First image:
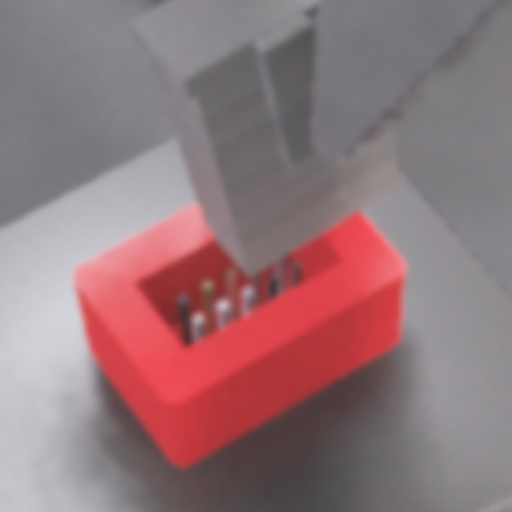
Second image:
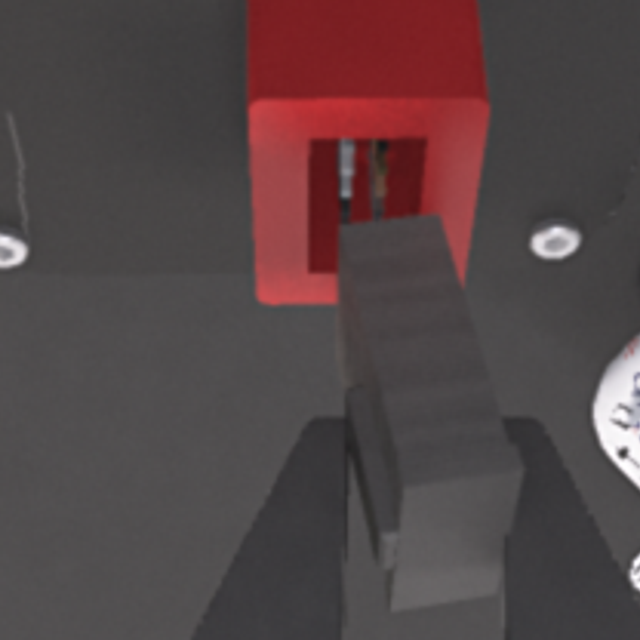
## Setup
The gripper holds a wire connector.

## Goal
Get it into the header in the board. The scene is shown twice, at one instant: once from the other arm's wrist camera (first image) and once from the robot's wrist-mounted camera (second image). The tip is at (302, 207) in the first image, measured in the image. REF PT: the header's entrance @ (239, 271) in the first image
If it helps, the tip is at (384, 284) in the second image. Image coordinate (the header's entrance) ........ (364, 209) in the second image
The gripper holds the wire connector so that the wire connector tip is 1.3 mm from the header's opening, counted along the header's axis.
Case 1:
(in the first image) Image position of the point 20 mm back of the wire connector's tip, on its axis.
(259, 31)
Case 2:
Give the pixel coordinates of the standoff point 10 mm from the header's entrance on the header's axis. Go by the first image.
(233, 197)
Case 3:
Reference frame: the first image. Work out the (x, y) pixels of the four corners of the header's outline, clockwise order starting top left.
(132, 282), (291, 196), (345, 260), (184, 350)
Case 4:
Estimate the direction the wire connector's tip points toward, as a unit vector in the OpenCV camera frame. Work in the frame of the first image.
[0.13, 0.50, 0.86]
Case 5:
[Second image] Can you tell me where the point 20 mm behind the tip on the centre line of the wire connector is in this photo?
(442, 502)
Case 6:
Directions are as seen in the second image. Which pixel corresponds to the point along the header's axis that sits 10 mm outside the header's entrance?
(371, 324)
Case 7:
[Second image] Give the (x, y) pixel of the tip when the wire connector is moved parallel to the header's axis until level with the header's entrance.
(383, 270)
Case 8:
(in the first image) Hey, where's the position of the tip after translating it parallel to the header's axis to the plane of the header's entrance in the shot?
(303, 216)
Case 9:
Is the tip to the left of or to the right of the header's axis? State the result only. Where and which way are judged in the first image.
right
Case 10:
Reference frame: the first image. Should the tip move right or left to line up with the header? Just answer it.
left
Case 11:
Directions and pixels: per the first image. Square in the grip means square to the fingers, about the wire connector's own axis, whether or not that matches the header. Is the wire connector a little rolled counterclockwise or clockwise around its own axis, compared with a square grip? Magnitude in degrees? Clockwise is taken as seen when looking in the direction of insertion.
clockwise, 4.1°
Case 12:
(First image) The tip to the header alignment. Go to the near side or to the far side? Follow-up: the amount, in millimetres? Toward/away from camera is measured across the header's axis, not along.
near side, 5.5 mm
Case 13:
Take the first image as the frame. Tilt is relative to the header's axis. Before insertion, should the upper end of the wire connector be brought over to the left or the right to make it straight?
right
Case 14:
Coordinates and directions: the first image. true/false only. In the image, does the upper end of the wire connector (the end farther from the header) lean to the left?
true
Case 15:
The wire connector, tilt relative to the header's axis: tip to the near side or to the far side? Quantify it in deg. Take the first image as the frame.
near side, 4.8°
